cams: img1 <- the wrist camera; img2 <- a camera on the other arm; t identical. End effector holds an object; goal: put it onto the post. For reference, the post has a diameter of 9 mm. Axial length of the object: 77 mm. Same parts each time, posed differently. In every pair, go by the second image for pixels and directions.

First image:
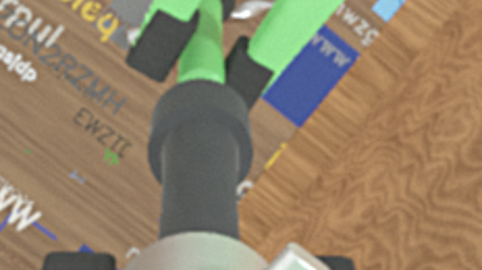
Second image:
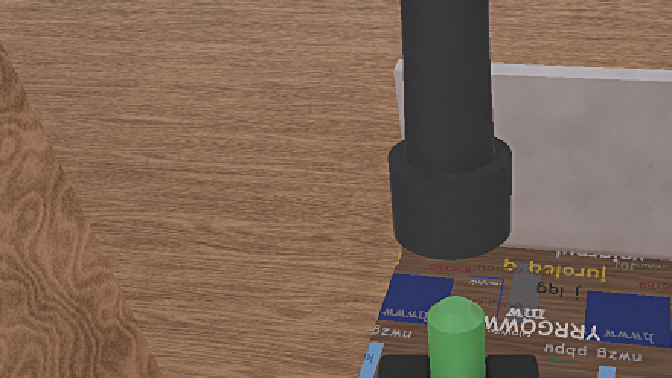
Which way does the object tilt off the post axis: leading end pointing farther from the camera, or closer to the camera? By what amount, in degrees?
0 degrees
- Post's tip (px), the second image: (455, 305)
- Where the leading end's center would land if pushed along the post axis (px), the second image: (455, 305)
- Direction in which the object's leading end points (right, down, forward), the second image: [0.03, 0.88, 0.47]

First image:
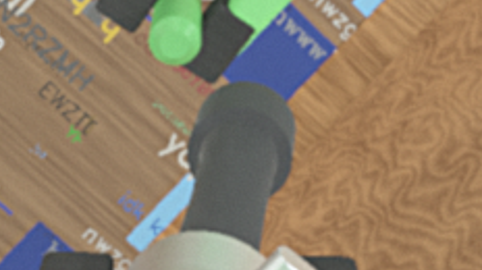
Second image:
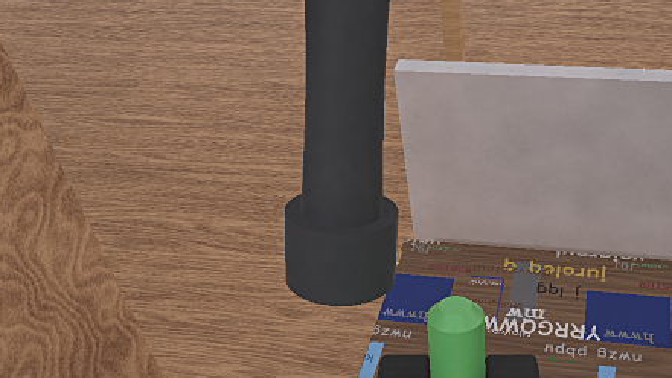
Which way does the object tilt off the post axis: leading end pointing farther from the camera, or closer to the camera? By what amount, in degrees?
Closer, 3 degrees
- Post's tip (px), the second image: (455, 305)
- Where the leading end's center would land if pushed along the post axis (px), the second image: (342, 289)
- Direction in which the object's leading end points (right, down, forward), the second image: [-0.08, 0.91, 0.41]

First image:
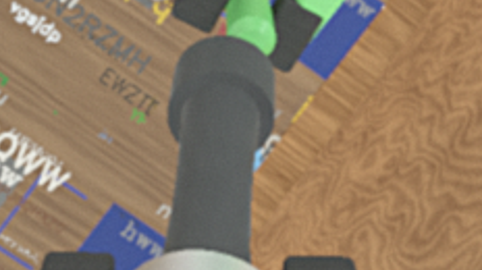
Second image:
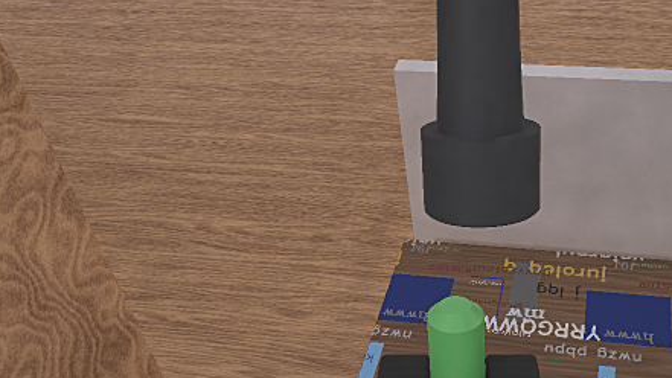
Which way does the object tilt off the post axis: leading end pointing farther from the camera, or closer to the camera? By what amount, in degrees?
Closer, 9 degrees
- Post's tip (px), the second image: (455, 305)
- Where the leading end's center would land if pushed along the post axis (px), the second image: (483, 293)
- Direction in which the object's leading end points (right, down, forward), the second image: [0.03, 0.94, 0.33]

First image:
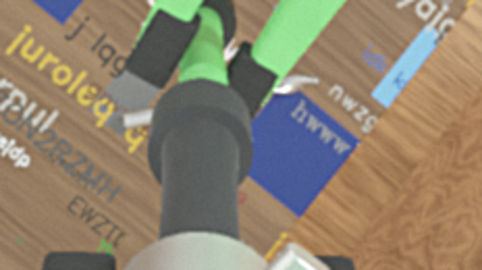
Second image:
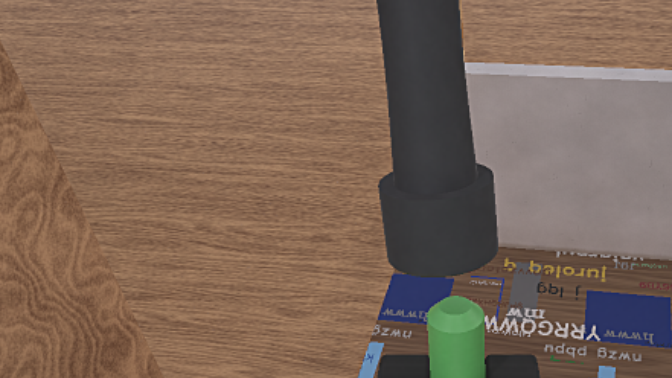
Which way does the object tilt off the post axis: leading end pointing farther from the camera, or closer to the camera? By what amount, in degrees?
Closer, 6 degrees
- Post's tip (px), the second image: (455, 305)
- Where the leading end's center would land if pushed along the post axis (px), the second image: (444, 291)
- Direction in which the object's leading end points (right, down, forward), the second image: [0.08, 0.93, 0.37]
